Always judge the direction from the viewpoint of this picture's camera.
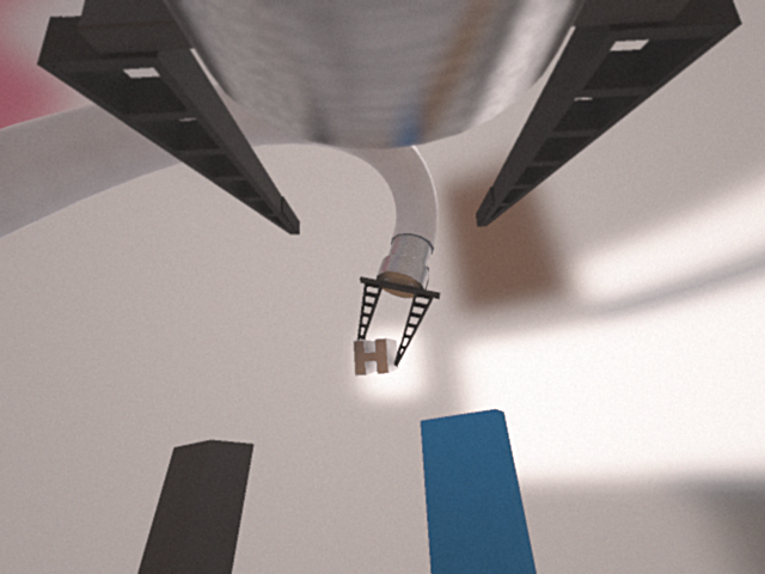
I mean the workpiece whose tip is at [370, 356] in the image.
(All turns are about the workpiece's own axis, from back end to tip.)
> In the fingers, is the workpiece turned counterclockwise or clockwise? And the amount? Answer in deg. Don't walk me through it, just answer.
Counterclockwise, 18°
